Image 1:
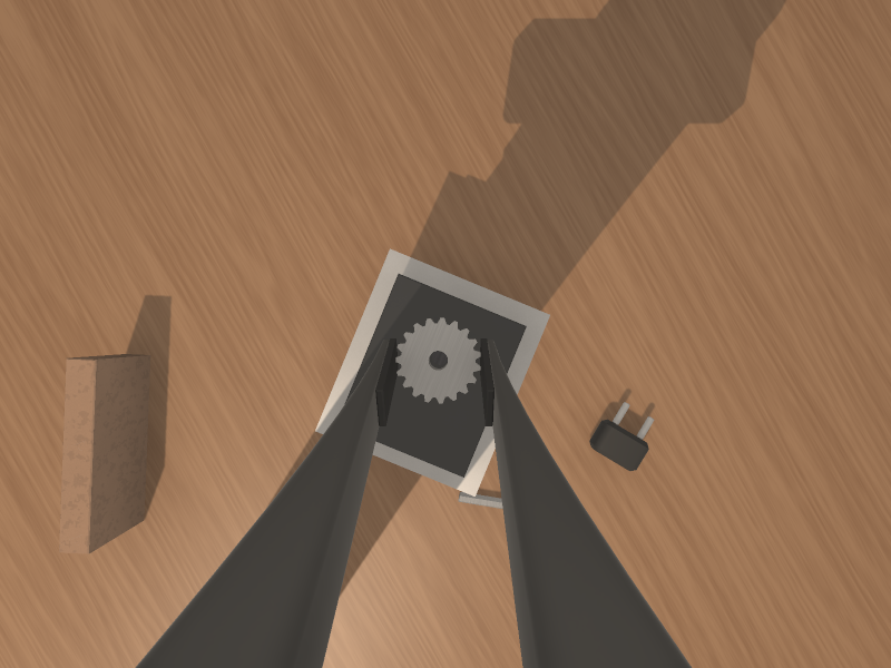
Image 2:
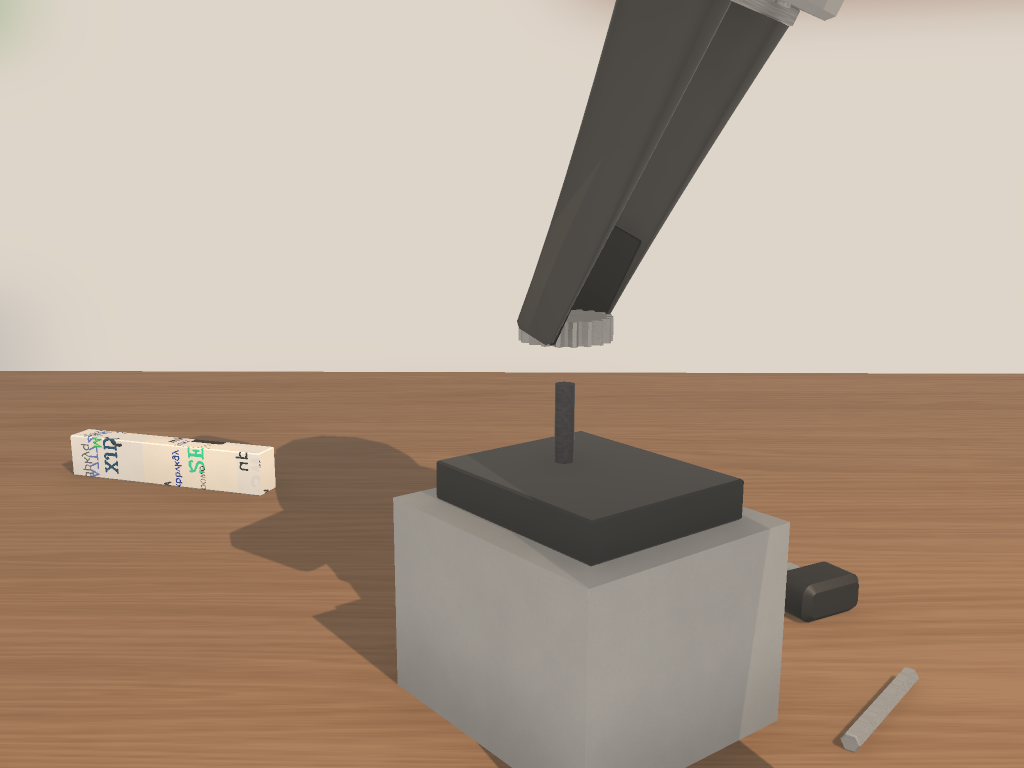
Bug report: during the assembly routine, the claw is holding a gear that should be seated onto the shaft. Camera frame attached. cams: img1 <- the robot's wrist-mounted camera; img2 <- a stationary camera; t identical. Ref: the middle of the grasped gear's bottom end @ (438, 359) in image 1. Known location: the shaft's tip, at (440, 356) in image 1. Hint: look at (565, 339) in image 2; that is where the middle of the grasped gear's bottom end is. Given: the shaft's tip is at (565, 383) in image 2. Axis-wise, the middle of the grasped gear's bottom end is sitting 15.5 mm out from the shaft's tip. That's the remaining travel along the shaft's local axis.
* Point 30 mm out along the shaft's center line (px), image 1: (437, 361)
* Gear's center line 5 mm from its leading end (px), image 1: (438, 360)
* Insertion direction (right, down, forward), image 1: [0.00, -0.01, 1.00]
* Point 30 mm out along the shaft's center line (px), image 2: (566, 297)
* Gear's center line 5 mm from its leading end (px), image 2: (565, 325)
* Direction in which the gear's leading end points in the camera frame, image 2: [0.00, 0.98, 0.22]
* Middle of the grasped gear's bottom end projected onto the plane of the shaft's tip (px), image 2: (565, 383)
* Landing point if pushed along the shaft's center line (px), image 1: (440, 356)
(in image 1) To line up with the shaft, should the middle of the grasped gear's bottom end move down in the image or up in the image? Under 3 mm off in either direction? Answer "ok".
ok
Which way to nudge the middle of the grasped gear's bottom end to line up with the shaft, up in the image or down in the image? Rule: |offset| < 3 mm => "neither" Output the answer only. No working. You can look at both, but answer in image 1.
neither
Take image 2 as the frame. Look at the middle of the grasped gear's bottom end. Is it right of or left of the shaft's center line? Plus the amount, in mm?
0.0 mm
